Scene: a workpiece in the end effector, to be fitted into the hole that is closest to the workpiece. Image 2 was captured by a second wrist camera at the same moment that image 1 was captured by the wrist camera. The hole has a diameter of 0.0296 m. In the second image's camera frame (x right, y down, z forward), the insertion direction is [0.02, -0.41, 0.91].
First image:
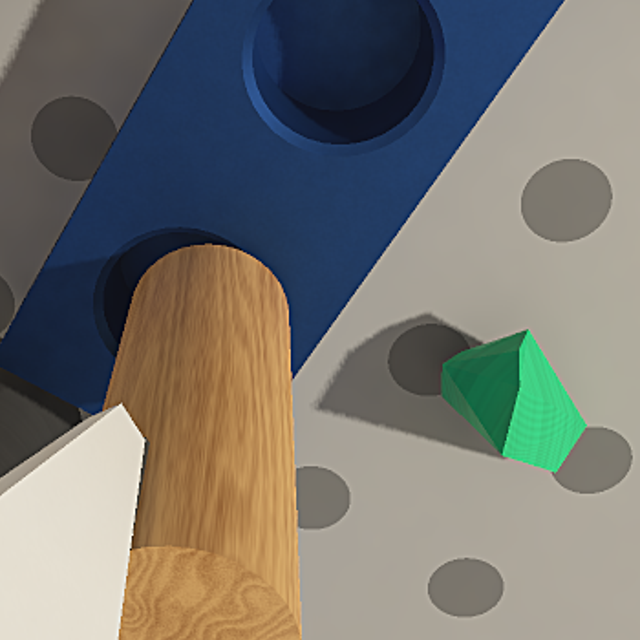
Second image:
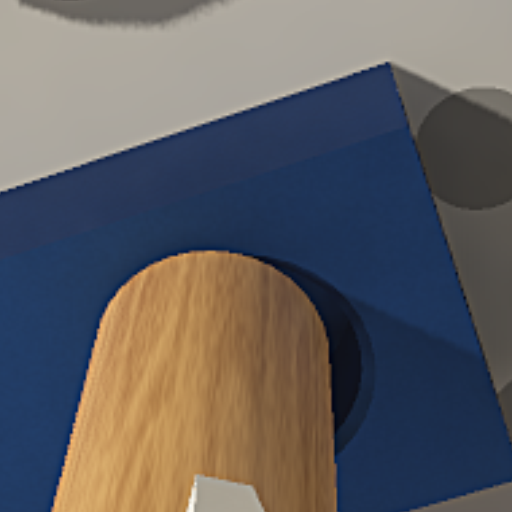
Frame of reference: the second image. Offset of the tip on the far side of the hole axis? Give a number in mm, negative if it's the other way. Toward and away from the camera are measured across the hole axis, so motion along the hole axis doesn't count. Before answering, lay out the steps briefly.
The second image: tip at (211,358), hole at (243,376)
The first image: tip at (209,317), hole at (182,310)
Let g be the gap along the axis, d the offset away from the second image's camera, and s the offset to the right in the second image
s ≈ -3.8 mm
In the second image it looks -2.1 mm out along the axis: 0.47 g + 0.88 d + 0.02 s = -2.1
In the first image it looks 0.1 mm out along the axis: 0.46 g - 0.56 d + 0.69 s = 0.1
Solving: g = 1.9 mm, d = -3.3 mm
So: -3.3
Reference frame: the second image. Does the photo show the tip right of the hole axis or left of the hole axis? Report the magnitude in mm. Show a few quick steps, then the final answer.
Tip at (211,358), hole at (243,376)
Gap along the axis ≈ 2.0 mm
Pushed straight in, it lands at (212,351)
Its miss has a component of 31.3 px left
Scale that way ≈ 8.13 px/mm
Offset = 31.3 / 8.13 = 3.8 mm
So: left, 3.8 mm
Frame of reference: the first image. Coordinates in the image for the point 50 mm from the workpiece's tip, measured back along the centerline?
(190,483)
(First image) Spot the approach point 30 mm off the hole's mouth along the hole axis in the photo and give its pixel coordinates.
(163,398)
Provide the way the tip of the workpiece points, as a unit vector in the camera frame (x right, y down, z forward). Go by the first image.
[0.04, -0.39, 0.92]
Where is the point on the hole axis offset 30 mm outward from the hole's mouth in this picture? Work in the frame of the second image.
(242,509)
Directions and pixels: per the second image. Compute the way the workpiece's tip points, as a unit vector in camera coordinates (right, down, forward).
[0.04, -0.39, 0.92]
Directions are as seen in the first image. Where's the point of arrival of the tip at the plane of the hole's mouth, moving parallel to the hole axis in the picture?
(210,312)
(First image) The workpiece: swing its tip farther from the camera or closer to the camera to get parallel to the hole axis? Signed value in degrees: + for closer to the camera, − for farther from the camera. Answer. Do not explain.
1
